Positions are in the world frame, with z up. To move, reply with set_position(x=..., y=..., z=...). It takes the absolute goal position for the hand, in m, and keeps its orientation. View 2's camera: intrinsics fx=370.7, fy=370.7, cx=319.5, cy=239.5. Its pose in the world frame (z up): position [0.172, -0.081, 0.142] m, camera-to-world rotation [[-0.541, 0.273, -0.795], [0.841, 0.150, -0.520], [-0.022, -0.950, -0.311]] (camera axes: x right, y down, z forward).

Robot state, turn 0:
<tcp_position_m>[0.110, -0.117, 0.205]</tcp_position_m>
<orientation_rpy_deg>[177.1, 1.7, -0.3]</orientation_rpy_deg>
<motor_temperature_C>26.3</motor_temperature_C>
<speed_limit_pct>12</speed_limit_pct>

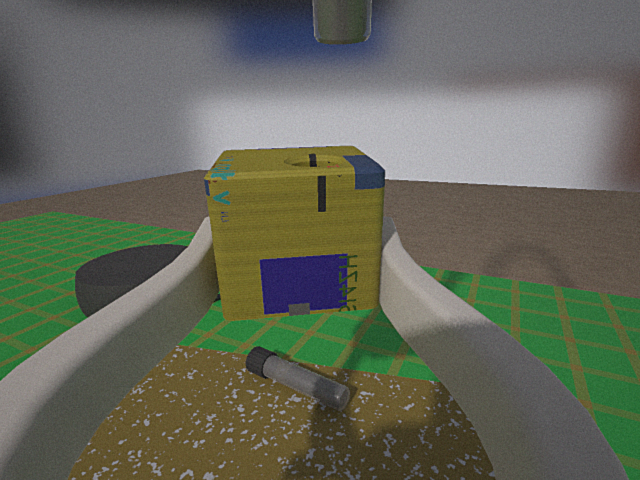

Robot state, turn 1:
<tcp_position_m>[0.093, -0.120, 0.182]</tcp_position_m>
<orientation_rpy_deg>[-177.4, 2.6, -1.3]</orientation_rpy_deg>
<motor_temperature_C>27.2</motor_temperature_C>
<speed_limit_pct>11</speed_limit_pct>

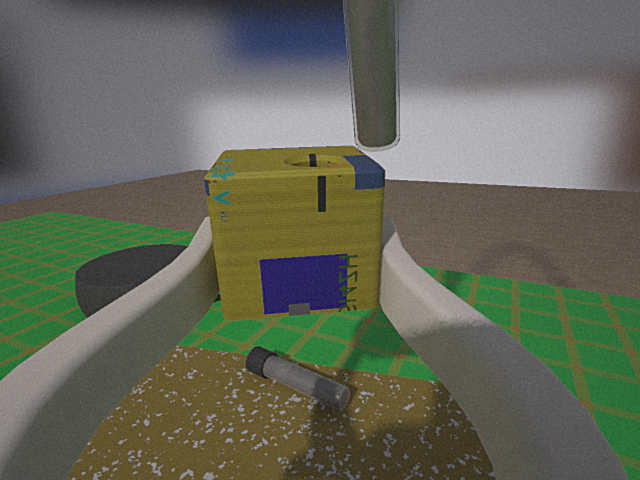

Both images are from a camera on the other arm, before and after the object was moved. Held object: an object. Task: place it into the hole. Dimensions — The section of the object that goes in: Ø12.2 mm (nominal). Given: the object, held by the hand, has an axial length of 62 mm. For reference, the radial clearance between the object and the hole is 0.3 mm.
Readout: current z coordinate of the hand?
0.182 m
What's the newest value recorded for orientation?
[-177.4, 2.6, -1.3]
